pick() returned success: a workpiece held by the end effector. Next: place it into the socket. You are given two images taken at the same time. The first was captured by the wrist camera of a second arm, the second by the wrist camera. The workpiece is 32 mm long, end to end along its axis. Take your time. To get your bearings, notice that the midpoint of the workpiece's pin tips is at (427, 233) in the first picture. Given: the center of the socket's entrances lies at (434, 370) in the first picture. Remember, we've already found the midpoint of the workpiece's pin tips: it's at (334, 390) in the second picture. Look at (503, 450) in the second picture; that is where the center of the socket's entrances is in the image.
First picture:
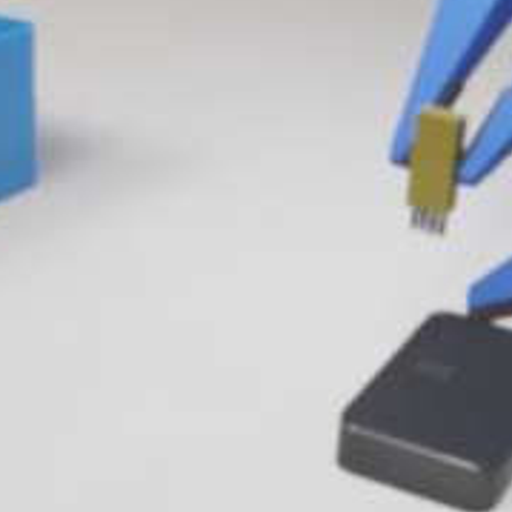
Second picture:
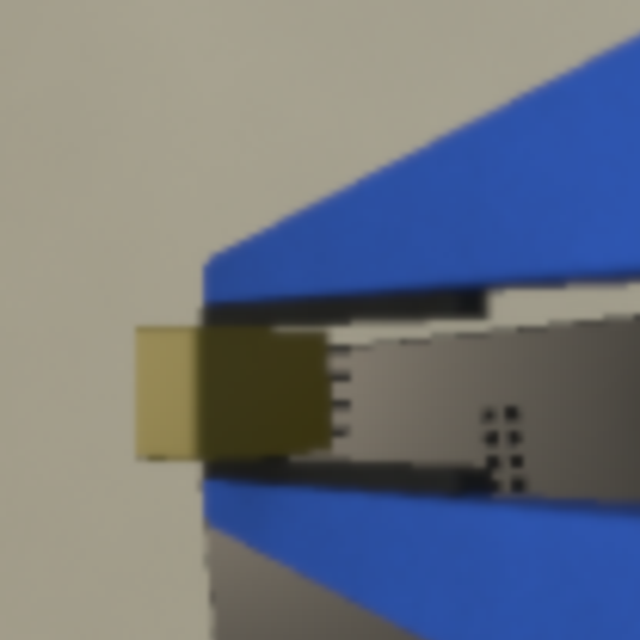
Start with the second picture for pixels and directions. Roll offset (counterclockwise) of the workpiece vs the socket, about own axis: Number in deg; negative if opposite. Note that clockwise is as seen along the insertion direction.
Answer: -5
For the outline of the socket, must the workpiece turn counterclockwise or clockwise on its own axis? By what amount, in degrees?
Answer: 5 degrees counterclockwise
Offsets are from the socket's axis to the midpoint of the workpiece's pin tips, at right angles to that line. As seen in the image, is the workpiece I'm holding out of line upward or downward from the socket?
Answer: upward
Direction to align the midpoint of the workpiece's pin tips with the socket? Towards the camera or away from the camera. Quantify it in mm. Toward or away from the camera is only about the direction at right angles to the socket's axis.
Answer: 1.0 mm towards
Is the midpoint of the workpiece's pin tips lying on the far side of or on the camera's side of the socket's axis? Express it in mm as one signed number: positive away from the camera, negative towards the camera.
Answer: 1.0
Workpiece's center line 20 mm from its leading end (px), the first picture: (436, 157)
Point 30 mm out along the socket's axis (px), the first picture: (449, 267)
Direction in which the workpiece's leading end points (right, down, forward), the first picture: [-0.06, 0.83, 0.55]
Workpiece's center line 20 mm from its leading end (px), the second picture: (232, 392)
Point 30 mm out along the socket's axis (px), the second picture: (384, 459)
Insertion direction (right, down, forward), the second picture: [0.63, 0.01, 0.78]
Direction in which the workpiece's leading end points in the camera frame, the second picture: [0.63, 0.01, 0.78]
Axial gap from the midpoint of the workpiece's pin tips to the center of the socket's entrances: 37.8 mm
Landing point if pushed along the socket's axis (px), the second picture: (491, 387)
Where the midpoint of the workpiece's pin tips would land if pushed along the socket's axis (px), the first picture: (409, 364)
